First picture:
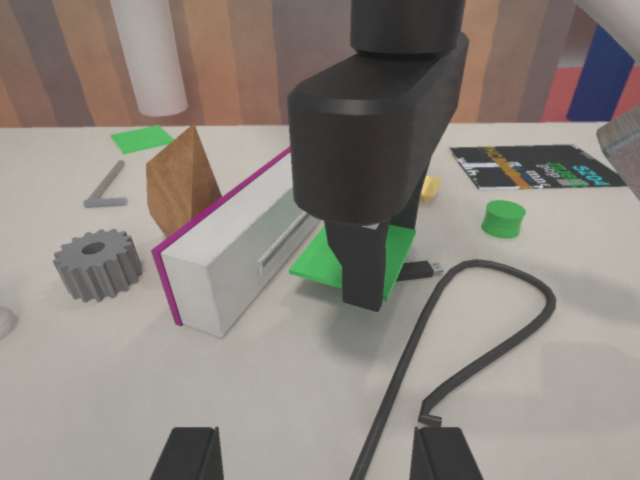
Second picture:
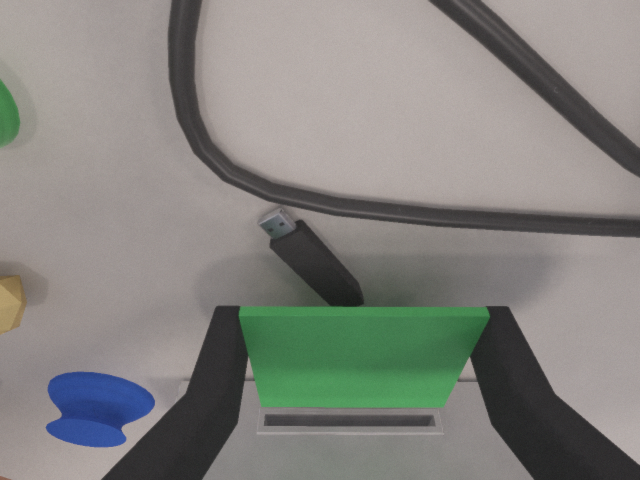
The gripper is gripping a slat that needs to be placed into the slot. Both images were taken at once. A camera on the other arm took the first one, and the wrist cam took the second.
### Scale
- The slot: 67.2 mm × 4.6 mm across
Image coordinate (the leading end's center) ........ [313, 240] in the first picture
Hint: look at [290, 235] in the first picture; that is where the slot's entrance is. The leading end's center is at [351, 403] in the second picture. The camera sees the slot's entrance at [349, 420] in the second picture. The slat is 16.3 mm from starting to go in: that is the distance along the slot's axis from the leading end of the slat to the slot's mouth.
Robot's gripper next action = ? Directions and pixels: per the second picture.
It's lined up and straight, so push it straight in.
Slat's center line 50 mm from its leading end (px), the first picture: [393, 259]
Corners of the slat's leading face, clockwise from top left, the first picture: [333, 213], [333, 217], [288, 273], [288, 269]
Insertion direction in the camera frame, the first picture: [-0.91, -0.22, 0.35]
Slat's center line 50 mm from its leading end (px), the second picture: [362, 323]
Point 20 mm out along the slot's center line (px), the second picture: [352, 397]
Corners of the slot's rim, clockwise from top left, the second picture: [264, 414], [433, 414], [436, 426], [263, 426]
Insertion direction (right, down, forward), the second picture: [0.00, 0.73, 0.68]
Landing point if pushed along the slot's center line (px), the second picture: [349, 421]
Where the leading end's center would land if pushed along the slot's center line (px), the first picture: [290, 235]
